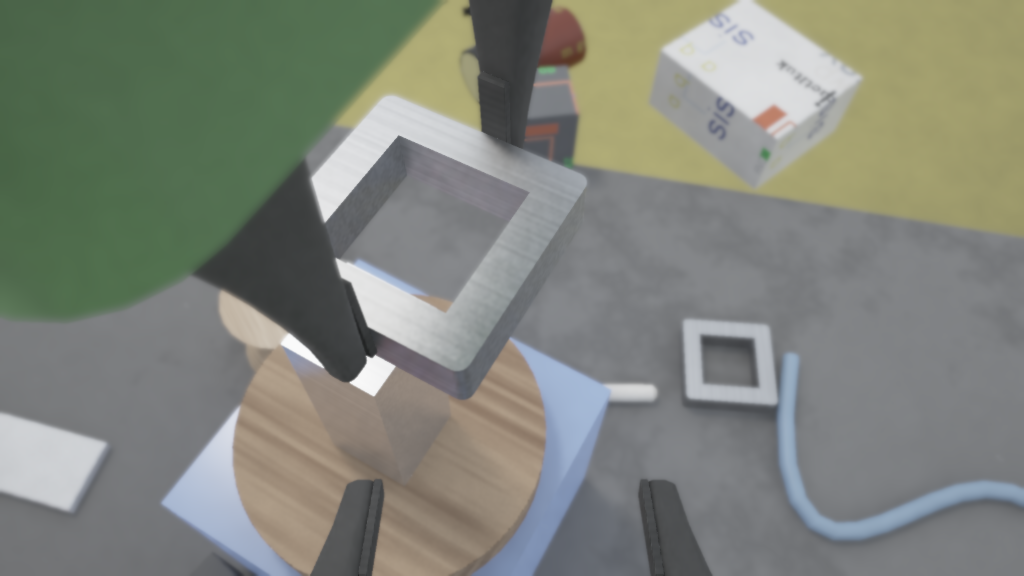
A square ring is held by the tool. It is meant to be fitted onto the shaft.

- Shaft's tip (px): (360, 325)
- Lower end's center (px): (428, 255)
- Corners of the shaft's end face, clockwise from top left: (347, 262), (436, 308), (373, 396), (280, 343)
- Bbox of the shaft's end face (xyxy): [280, 262, 436, 396]
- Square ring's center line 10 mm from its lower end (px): (420, 217)
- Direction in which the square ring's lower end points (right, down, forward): [0.02, 0.51, 0.86]
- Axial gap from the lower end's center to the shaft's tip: 41.0 mm
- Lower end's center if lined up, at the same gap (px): (322, 207)
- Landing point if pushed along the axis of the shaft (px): (443, 366)

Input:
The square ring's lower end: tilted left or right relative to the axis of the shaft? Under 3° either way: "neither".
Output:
neither

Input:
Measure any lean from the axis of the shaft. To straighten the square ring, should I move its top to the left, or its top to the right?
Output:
Top to the right

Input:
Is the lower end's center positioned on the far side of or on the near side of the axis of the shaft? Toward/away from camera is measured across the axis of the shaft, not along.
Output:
Near side

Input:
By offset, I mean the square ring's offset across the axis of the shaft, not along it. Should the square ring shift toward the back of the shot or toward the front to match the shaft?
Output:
Toward the back

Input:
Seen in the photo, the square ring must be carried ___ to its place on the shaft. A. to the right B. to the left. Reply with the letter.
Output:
B
